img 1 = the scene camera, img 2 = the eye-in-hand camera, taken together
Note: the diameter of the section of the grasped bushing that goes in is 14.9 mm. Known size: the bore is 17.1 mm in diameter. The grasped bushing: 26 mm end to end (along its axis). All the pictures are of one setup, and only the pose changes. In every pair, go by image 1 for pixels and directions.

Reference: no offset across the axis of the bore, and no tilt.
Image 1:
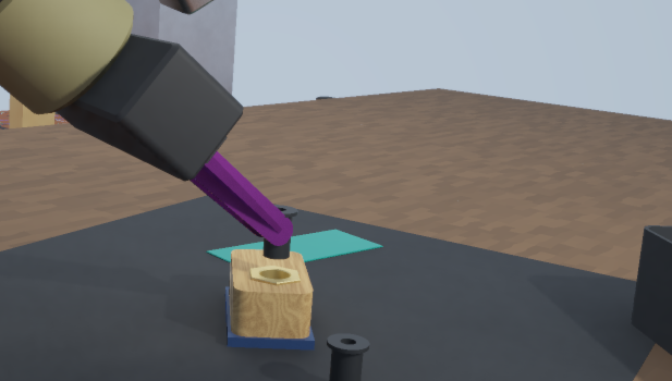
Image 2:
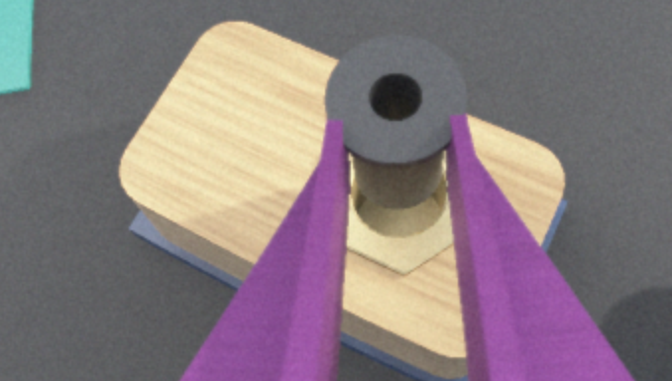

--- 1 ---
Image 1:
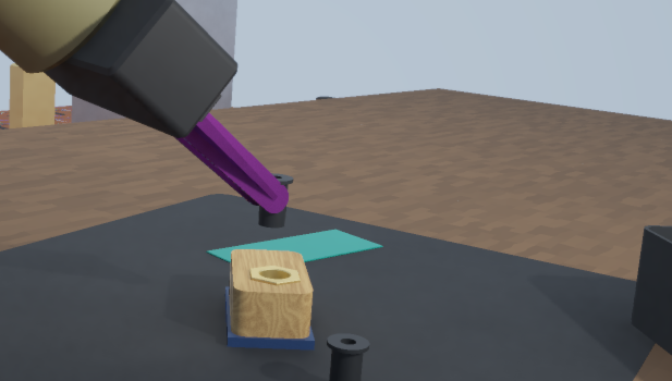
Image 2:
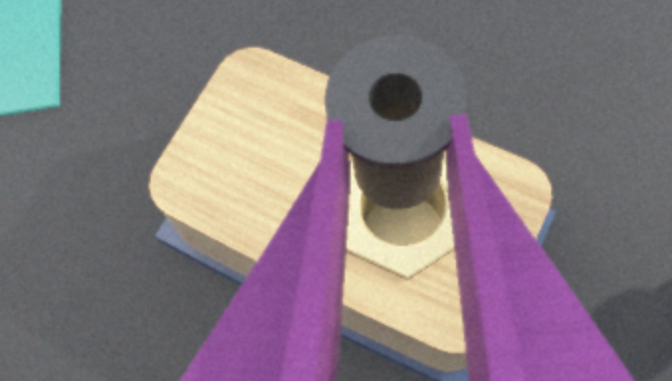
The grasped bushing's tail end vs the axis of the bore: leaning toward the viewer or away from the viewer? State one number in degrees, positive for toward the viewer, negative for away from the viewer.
-0.1

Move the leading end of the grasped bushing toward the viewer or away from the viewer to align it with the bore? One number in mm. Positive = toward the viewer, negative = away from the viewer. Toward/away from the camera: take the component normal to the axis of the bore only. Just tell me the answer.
-1.5

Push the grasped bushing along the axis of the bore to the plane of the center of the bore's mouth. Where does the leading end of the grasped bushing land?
(268, 274)

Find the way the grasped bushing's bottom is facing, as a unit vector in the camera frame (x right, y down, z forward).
[-0.07, 0.98, 0.17]

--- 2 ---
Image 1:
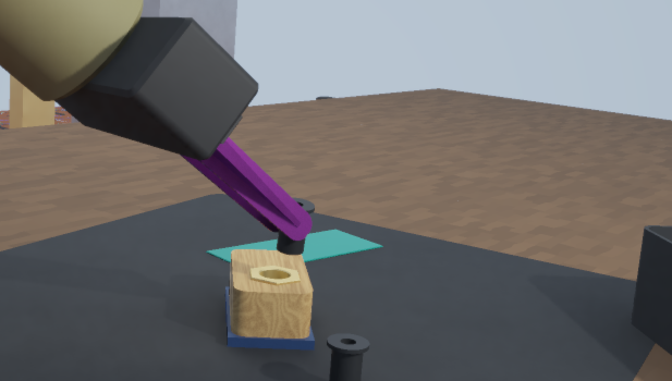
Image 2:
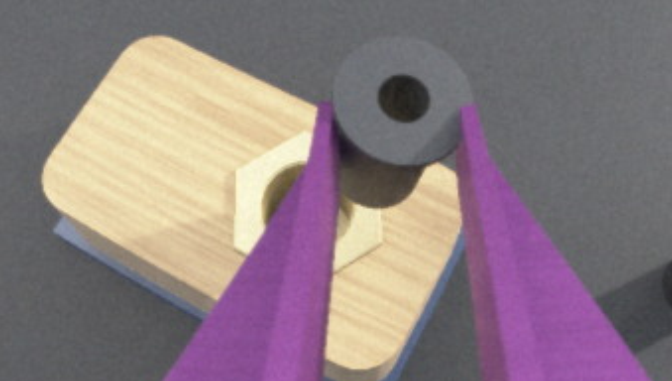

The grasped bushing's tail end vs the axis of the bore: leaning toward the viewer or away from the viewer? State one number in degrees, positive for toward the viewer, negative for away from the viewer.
6.2

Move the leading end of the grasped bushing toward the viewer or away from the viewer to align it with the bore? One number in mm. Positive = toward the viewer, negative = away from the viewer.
-10.0

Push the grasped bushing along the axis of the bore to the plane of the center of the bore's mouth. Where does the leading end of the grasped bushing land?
(287, 280)

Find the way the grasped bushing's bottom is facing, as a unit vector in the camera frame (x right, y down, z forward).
[-0.12, 0.95, 0.28]

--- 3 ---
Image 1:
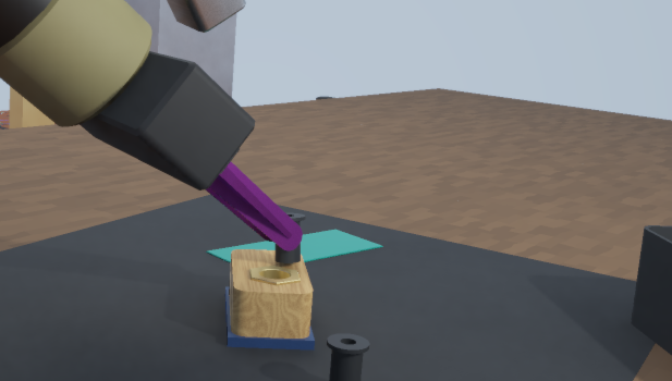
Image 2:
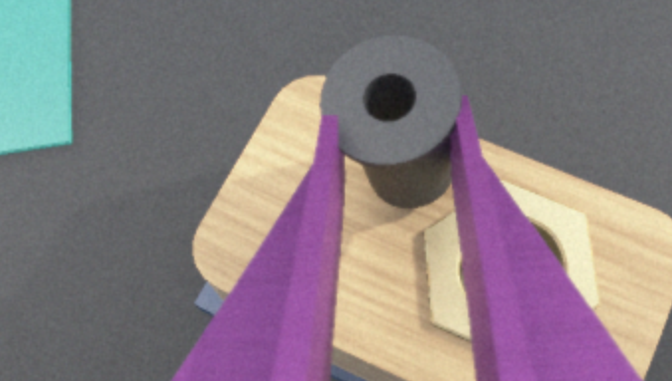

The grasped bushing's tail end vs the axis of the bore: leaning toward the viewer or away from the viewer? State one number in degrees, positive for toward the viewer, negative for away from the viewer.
-5.6

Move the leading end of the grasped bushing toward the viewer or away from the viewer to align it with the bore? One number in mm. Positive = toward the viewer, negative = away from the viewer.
22.9

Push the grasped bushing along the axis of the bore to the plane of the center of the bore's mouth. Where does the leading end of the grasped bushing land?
(287, 262)

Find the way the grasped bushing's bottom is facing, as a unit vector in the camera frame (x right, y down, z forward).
[0.00, 1.00, 0.08]

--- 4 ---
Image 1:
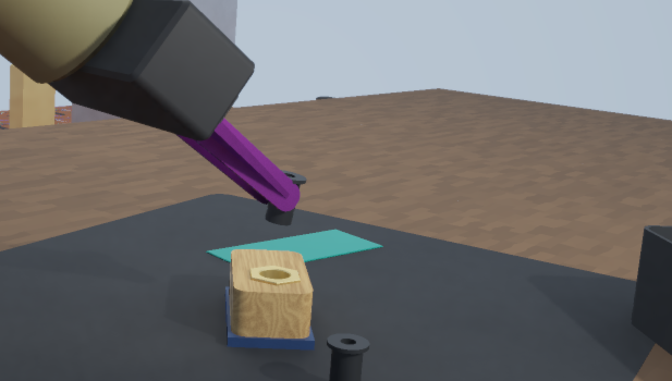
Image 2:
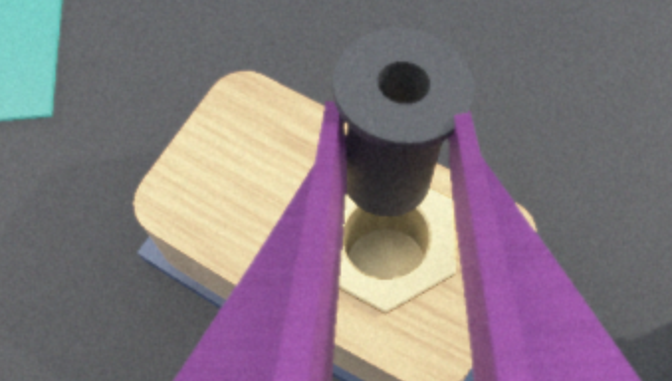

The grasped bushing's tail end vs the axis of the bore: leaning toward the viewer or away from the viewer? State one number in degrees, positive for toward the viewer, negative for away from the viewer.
0.4

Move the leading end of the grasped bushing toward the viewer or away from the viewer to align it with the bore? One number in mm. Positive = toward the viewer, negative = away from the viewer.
-0.3

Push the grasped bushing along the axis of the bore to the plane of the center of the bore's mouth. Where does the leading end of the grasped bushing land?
(274, 273)

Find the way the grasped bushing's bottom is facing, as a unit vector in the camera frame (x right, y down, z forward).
[-0.22, 0.96, 0.18]

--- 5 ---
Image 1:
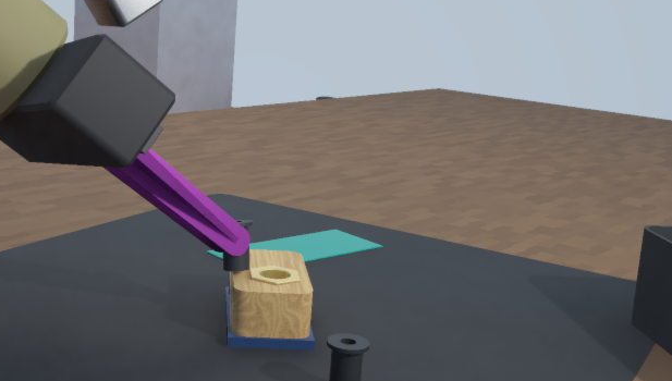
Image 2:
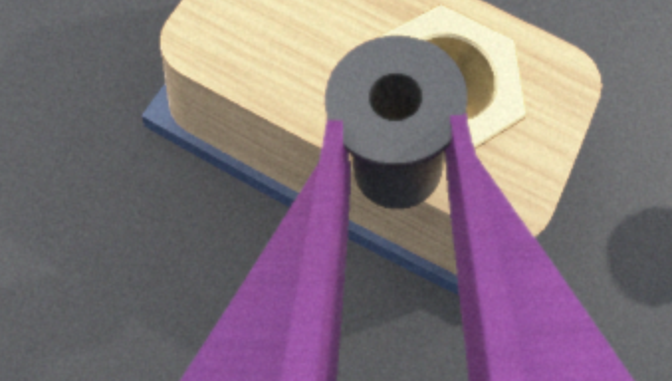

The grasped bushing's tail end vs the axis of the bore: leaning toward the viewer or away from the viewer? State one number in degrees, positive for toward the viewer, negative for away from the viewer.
-8.7

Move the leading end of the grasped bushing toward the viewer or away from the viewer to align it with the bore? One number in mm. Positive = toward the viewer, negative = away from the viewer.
-0.9

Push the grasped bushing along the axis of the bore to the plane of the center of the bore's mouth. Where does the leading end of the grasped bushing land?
(236, 271)

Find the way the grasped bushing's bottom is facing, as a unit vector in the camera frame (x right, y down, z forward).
[0.03, 1.00, 0.02]
